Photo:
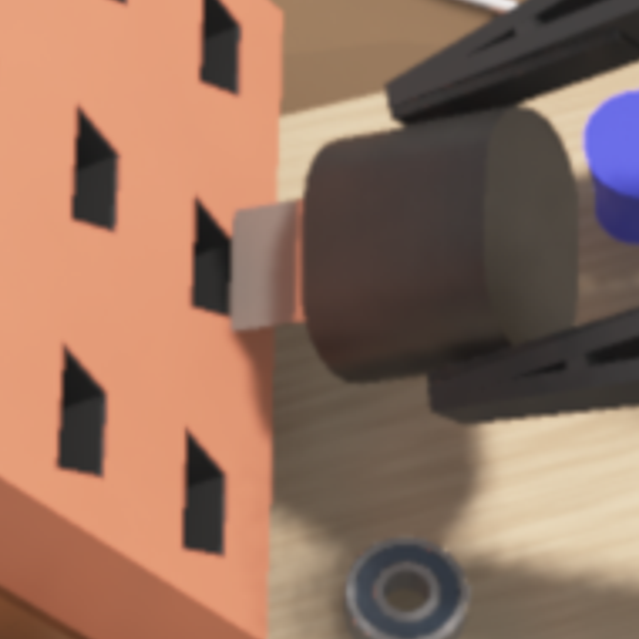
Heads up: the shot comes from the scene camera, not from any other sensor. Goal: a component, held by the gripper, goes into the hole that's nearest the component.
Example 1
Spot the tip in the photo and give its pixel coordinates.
(249, 277)
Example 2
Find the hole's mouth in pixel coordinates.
(213, 265)
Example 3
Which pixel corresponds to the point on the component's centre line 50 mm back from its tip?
(504, 237)
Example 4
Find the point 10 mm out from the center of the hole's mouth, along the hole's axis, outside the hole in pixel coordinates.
(262, 247)
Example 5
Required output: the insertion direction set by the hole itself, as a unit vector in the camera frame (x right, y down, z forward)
[-0.82, 0.25, 0.51]
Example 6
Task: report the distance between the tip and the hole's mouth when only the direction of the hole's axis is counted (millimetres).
2.3 mm
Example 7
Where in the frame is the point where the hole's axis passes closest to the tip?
(224, 261)
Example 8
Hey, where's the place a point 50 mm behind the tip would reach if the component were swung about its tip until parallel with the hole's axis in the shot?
(505, 185)
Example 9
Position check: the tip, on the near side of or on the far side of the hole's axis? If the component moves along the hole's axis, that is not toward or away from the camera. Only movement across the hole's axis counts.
far side
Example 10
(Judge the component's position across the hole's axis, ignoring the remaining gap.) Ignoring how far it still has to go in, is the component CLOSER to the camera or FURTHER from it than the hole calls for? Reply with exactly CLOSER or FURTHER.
FURTHER
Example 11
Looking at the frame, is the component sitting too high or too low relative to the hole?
Too low
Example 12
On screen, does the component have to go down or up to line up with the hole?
Up
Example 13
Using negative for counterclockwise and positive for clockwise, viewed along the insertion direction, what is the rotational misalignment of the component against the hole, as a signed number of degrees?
-14°
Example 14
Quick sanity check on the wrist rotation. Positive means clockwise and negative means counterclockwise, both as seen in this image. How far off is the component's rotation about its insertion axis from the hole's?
-14°
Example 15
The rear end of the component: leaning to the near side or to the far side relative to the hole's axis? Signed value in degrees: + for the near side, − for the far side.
6
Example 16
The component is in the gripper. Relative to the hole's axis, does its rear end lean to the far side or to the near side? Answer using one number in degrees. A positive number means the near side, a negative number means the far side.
6
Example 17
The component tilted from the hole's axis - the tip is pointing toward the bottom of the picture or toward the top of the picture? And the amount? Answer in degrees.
up, 9 degrees
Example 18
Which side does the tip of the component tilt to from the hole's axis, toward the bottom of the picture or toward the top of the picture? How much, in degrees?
up, 9 degrees
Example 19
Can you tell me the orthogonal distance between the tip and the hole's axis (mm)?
7.0 mm
